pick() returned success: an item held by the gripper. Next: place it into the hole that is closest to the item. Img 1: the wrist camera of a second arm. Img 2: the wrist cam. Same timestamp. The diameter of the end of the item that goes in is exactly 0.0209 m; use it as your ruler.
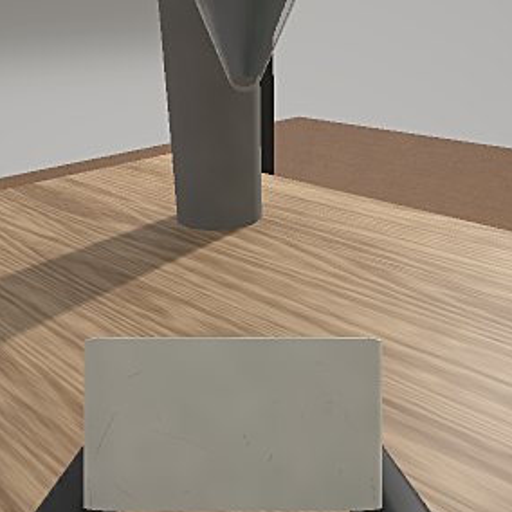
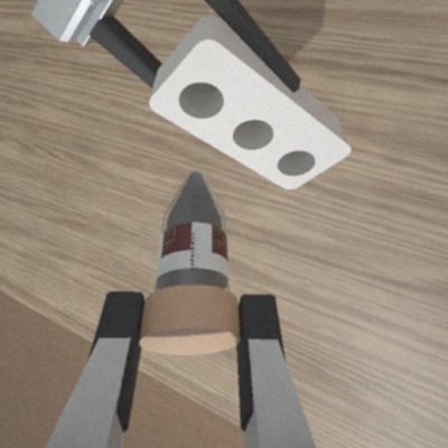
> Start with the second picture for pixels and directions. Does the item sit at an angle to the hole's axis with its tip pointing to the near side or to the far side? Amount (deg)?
Near side, 2°
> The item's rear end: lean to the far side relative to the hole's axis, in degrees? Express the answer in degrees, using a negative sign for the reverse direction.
+2
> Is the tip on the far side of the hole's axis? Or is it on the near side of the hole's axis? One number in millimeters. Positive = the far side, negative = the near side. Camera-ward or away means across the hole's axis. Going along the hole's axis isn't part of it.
-3
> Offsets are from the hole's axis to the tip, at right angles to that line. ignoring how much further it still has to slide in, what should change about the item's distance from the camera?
make it farther
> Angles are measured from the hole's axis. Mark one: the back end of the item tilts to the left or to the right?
right
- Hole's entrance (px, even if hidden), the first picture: (256, 351)
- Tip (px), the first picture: (244, 84)
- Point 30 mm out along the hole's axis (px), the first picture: (256, 194)
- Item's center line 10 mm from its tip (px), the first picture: (245, 32)
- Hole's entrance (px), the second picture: (201, 101)
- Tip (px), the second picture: (196, 174)
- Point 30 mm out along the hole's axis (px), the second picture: (198, 142)
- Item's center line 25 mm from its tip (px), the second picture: (194, 236)
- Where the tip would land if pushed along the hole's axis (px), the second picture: (201, 96)
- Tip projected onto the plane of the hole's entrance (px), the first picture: (244, 350)
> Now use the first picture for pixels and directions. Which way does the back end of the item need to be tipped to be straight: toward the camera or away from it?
The back end needs to be tipped toward the camera.
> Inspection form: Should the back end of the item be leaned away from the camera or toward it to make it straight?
The back end should be leaned 2° toward the camera.
